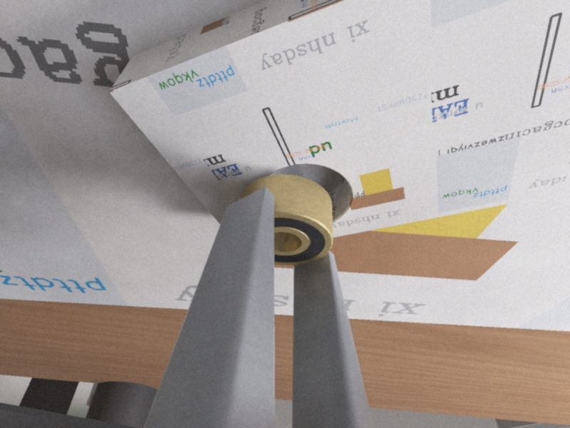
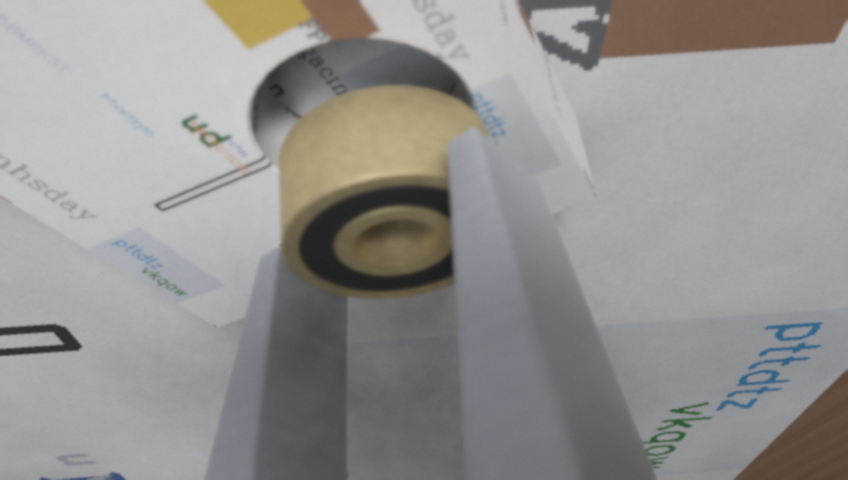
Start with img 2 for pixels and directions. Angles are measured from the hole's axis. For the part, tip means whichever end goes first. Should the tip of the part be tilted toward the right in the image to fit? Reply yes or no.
yes
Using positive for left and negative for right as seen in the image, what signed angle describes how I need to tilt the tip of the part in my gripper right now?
-3°
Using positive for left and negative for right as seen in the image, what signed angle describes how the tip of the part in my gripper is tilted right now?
3°
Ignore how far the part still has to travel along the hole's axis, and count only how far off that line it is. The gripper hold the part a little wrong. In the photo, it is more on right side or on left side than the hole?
Right side
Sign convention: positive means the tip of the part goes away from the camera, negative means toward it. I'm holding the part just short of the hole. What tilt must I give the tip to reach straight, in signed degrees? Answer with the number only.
2
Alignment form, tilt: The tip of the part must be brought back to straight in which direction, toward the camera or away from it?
The tip must be brought back 2° away from the camera.
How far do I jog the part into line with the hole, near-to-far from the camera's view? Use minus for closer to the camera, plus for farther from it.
-5 mm
